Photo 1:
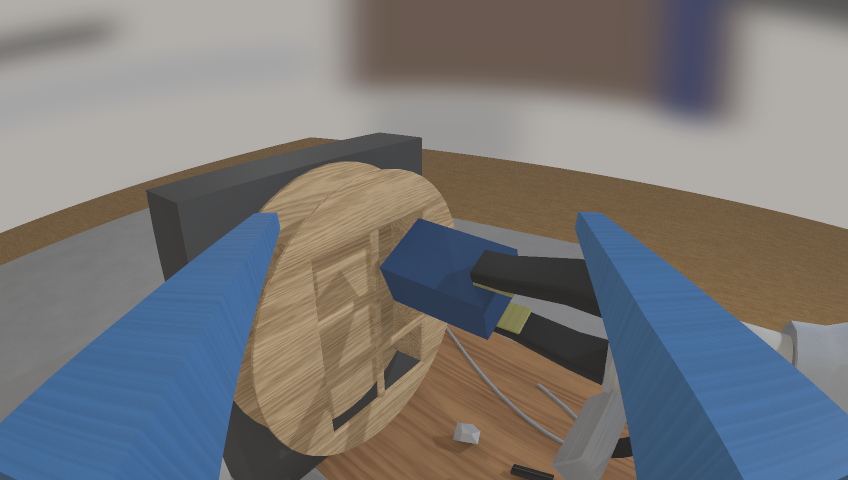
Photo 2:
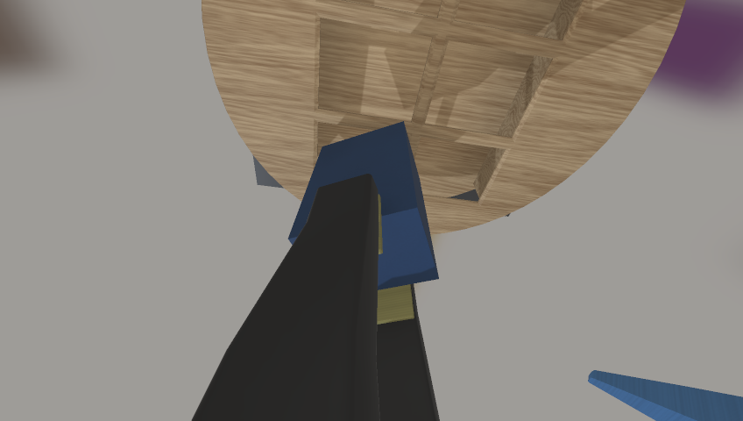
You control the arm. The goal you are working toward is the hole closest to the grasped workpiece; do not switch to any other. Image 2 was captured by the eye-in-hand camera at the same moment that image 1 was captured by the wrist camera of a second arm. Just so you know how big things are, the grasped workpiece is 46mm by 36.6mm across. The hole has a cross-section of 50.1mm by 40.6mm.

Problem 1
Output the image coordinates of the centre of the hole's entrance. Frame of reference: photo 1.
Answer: (403, 247)
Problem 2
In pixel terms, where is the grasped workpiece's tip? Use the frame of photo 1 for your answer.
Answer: (406, 259)
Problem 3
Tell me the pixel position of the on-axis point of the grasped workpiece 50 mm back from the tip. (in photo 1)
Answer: (470, 283)
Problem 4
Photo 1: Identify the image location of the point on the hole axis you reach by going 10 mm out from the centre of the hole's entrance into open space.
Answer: (415, 250)
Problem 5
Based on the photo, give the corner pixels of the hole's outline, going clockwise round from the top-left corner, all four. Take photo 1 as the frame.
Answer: (379, 230), (424, 210), (424, 261), (381, 286)
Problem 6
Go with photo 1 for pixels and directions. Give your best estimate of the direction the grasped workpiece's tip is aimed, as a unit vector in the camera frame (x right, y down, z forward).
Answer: [-0.83, -0.28, 0.49]
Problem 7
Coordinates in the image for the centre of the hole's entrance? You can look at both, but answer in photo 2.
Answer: (359, 160)
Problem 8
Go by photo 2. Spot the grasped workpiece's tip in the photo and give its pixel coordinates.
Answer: (372, 163)
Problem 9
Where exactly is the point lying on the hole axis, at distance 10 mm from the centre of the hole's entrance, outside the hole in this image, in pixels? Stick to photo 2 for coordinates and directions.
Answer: (358, 170)
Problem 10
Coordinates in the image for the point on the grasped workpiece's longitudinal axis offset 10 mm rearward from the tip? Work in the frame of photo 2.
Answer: (372, 172)
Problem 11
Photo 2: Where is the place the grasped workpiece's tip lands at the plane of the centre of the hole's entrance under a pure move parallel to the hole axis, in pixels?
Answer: (372, 156)
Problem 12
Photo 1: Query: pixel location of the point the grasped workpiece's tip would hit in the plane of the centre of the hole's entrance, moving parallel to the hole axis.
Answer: (397, 256)
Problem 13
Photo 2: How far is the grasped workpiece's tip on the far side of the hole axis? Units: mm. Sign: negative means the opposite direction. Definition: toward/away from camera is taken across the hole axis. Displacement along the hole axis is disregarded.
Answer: -4
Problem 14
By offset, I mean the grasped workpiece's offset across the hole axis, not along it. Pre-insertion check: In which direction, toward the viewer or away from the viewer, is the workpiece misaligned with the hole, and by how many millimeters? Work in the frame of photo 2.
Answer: Toward the viewer, 4 mm
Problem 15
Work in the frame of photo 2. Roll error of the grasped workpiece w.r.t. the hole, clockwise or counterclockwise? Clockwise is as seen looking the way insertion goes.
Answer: counterclockwise
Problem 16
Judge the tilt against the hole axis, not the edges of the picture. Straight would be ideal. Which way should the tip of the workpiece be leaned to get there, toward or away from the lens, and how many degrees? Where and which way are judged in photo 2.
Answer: Toward the lens, 3.8°
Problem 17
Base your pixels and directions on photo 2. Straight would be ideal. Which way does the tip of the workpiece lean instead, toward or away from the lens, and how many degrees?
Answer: Away from the lens, 3.8°
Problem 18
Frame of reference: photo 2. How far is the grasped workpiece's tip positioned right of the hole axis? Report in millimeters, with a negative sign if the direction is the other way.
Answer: 8
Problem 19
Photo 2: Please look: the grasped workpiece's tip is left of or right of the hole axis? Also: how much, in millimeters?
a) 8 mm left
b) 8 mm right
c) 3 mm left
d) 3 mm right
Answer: b
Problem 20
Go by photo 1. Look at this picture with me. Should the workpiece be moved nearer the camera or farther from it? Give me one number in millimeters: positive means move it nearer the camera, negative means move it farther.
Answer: -4 mm
